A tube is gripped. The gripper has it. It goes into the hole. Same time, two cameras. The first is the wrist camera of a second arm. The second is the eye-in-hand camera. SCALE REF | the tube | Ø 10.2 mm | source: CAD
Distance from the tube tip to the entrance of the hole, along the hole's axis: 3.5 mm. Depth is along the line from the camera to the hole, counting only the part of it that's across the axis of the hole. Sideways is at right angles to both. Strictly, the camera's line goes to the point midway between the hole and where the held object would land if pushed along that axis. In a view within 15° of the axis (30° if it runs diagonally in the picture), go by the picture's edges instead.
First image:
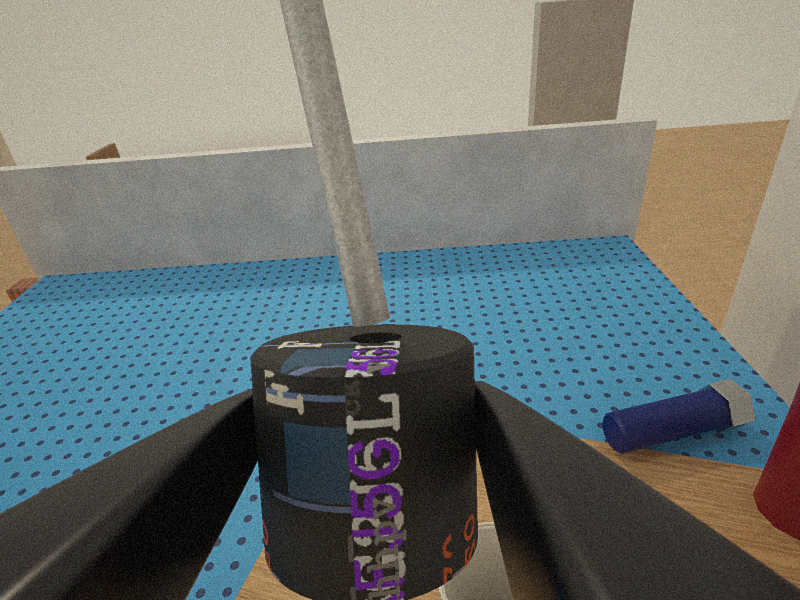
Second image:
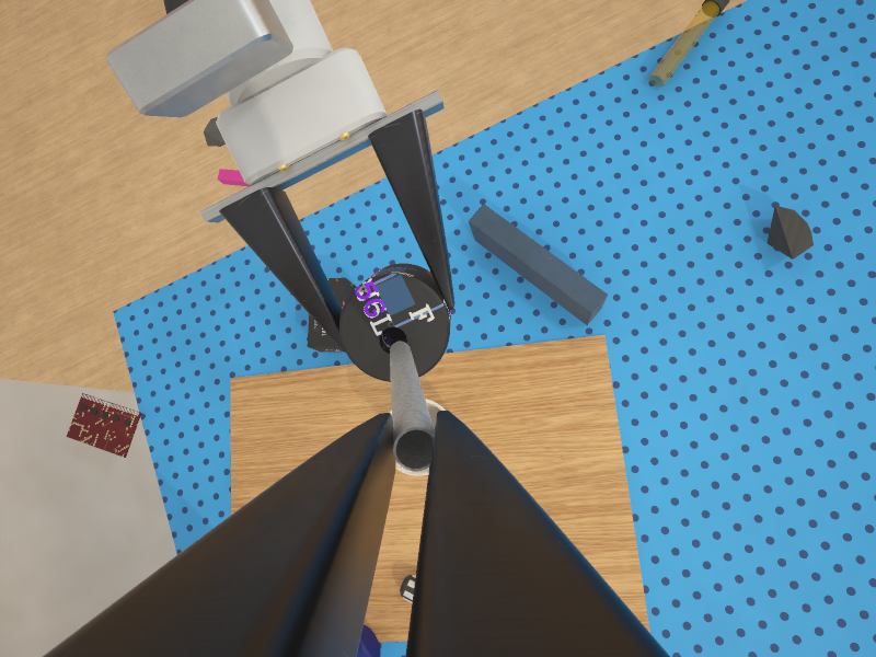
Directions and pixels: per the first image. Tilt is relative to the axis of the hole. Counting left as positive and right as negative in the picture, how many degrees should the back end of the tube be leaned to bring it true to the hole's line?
-10°
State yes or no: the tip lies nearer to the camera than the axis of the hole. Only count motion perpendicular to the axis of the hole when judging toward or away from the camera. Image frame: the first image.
no
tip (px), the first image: [371, 320]
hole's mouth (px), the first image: [375, 337]
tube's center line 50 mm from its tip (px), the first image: [329, 130]
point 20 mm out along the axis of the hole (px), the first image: [372, 259]
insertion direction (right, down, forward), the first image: [0.04, 0.99, 0.12]
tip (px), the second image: [400, 351]
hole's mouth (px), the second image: [393, 340]
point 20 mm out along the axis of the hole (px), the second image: [388, 351]
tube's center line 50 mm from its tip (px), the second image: [403, 371]
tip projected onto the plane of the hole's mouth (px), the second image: [400, 349]
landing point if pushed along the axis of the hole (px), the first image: [372, 333]
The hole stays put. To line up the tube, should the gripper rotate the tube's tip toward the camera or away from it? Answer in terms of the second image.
Rotate the tip 9° toward the camera.
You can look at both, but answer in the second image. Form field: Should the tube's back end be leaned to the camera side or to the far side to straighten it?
The back end should be leaned 9° to the far side.
